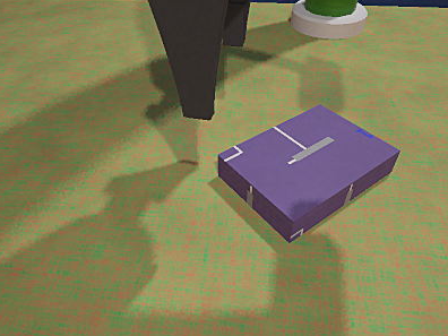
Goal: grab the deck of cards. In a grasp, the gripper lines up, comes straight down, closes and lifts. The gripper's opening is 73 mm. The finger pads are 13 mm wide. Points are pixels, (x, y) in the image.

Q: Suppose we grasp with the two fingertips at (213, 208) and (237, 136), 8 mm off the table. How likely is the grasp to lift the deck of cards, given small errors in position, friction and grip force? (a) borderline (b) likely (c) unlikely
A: c
